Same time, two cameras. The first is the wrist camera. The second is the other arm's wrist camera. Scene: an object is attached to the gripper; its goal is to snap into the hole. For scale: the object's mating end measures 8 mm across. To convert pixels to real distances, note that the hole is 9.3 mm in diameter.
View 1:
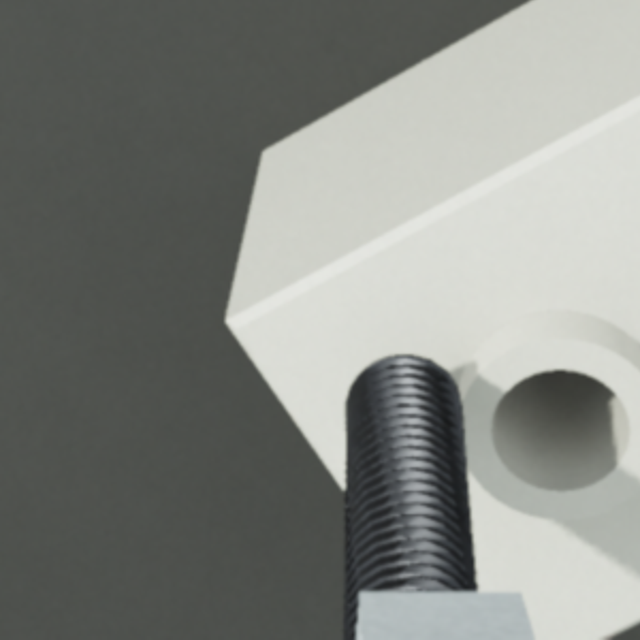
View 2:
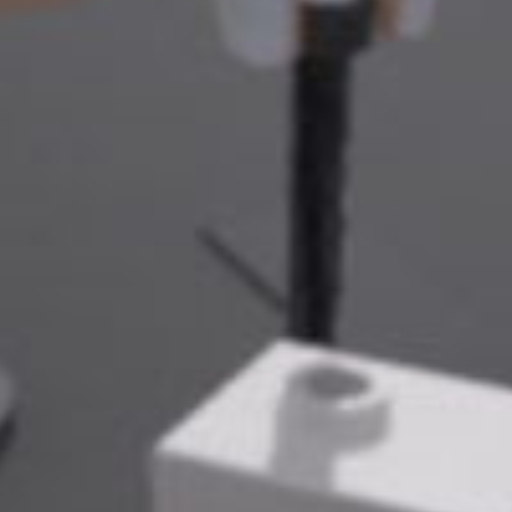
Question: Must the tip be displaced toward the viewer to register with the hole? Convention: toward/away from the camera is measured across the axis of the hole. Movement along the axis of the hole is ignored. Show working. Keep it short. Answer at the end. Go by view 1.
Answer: View 1: tip at [403, 403], hole at [560, 430]
View 2: tip at [312, 335], hole at [337, 384]
Let g be the gap along the axis, d the offset away from view 1's camera, and s the offset to the right in view 1
s ≈ -10.5 mm
In view 1 it looks -2.0 mm out along the axis: 0.49 g + 0.87 d + 0.05 s = -2.0
In view 2 it looks 6.3 mm out along the axis: 0.9 g - 0.25 d - 0.37 s = 6.3
Solving: g = 1.9 mm, d = -2.8 mm
Answer: no
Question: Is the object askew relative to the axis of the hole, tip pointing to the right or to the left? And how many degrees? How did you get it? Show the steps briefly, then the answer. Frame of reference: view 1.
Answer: Tip at [403, 403]
20 mm back along its center line: [410, 568]
If it were straight, that would be at [391, 566]
The difference has a component of 18.1 px to the right
At about 16.89 px/mm, that's 18.1 / 16.89 = 1.1 mm
Its back end leans asin(1.1 / 20) = 3° that way, so its tip points to the left
Answer: left, 3 degrees
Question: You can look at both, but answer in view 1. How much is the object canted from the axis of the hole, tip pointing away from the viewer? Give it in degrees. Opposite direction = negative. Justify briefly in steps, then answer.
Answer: If it were straight, the object would be seen about 29° from end-on
It's seen about 29° from end-on
Its back end leans 29 - 29 = 0°
Answer: 0
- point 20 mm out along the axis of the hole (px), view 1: [567, 594]
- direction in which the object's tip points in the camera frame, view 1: [0.03, -0.35, 0.94]
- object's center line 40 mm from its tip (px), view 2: [322, 38]
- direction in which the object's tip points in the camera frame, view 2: [-0.04, 0.84, 0.54]
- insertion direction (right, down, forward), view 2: [-0.01, 0.86, 0.50]
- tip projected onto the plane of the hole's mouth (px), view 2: [312, 349]
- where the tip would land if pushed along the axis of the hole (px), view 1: [404, 389]
